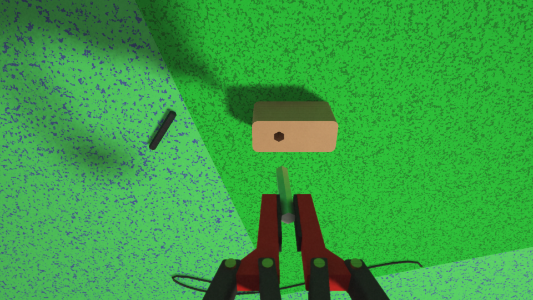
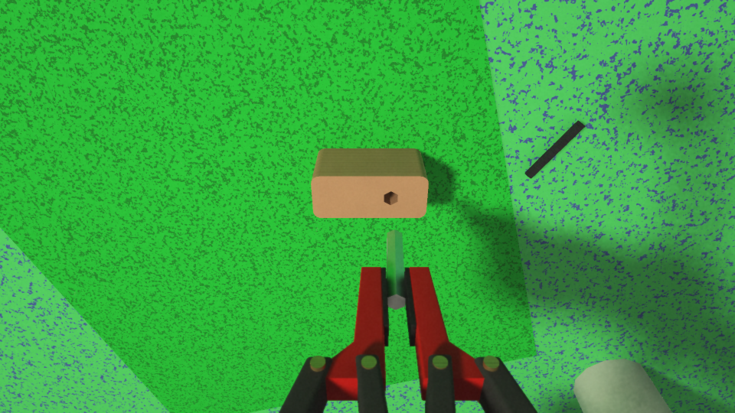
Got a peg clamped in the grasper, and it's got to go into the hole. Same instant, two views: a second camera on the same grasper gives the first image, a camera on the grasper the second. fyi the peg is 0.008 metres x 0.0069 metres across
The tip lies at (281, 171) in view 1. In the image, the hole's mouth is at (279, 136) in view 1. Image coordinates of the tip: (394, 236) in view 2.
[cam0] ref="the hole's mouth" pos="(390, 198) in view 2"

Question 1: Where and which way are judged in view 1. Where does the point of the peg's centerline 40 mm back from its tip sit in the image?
(287, 215)

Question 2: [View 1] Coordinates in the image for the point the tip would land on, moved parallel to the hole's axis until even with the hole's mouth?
(279, 140)

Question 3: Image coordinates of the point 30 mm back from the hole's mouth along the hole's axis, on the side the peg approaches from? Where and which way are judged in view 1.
(280, 158)

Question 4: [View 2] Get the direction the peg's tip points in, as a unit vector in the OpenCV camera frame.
[0.04, -0.52, 0.85]

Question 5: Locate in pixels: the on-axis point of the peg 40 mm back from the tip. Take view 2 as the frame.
(395, 298)

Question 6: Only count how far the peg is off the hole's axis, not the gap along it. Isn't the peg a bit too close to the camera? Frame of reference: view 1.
No

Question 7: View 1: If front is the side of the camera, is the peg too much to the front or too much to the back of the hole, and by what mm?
Too much to the back, 2.8 mm.

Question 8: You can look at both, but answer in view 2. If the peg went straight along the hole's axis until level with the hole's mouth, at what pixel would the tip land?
(390, 193)

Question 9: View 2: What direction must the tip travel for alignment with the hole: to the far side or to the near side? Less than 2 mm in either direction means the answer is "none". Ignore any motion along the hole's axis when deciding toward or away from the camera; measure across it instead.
far side
